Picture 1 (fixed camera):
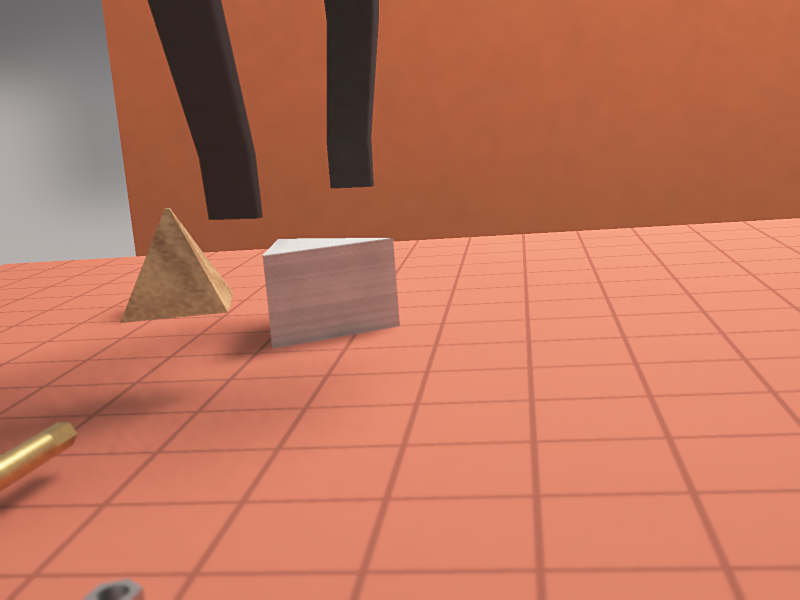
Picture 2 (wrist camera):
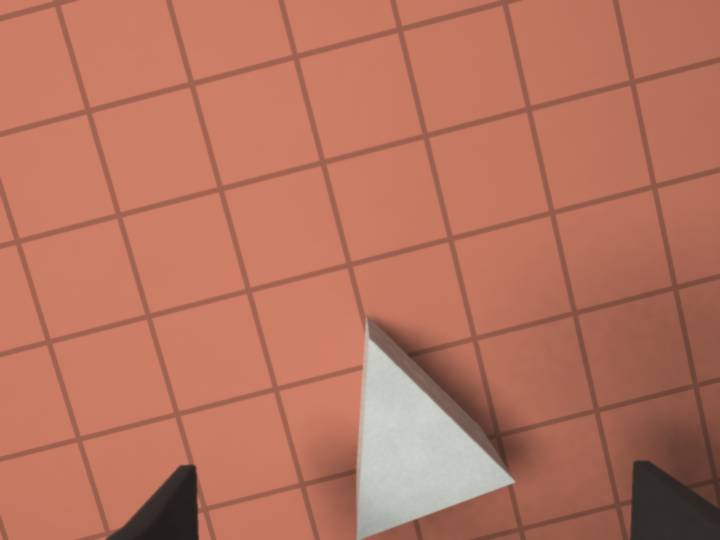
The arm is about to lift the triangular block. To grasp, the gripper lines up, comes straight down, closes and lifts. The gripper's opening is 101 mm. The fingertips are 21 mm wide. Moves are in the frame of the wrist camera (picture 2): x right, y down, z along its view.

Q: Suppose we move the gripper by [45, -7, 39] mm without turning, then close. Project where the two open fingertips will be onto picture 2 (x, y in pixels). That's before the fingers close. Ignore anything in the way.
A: [383, 422] and [702, 419]

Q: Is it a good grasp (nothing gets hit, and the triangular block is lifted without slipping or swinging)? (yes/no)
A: no

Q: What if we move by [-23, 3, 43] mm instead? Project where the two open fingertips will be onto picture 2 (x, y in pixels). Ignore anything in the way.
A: [172, 451] and [485, 448]

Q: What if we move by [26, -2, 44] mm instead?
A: [324, 435] and [634, 433]

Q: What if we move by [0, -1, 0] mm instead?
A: [197, 502] and [631, 498]

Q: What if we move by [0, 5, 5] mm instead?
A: [204, 516] and [619, 512]
